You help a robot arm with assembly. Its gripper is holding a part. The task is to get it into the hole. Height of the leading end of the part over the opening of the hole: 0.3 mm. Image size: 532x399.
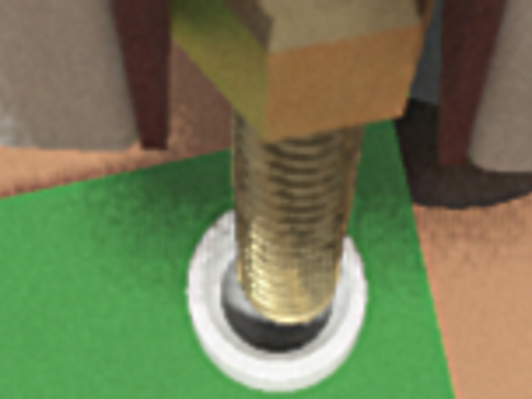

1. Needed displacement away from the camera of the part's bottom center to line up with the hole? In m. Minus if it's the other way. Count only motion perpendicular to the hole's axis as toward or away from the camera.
-0.0012
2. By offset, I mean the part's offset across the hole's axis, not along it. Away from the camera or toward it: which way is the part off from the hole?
away
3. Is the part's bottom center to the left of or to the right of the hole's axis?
right
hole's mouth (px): (277, 287)
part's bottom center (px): (287, 272)
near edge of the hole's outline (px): (277, 346)
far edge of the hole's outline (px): (276, 227)
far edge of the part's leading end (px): (287, 221)
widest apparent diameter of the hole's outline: 118 px
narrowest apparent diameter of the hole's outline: 115 px
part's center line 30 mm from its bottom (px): (304, 29)
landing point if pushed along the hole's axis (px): (287, 274)
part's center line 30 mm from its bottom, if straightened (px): (288, 28)
